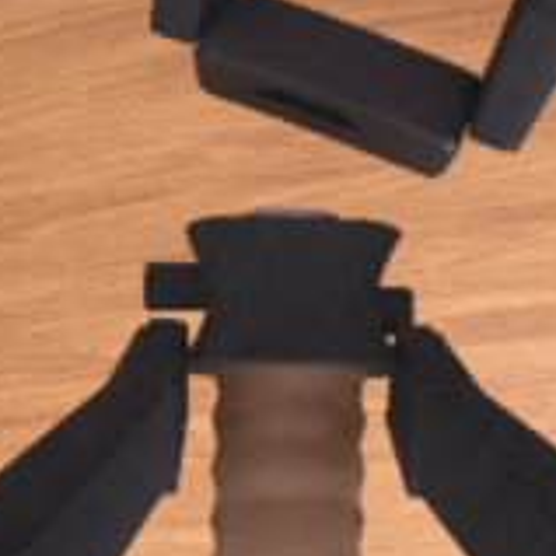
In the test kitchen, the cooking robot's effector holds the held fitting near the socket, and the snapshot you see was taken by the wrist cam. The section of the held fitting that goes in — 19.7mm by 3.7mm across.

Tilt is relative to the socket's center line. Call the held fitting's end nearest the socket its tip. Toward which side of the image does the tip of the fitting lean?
Left

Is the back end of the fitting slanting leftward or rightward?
It slants rightward.

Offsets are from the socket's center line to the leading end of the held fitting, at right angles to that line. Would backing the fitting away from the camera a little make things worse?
Yes

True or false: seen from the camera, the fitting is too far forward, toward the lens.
False

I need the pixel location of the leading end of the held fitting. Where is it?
(292, 211)

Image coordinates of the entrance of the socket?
(307, 107)

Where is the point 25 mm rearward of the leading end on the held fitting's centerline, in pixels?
(290, 337)

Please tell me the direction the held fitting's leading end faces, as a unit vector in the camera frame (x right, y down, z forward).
[0.02, -1.00, 0.10]

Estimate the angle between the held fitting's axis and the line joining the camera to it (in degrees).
71.7

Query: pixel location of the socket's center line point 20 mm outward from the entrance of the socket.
(265, 204)

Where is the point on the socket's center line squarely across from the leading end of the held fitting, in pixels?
(279, 173)

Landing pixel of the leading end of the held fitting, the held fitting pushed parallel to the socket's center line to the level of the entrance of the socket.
(318, 151)
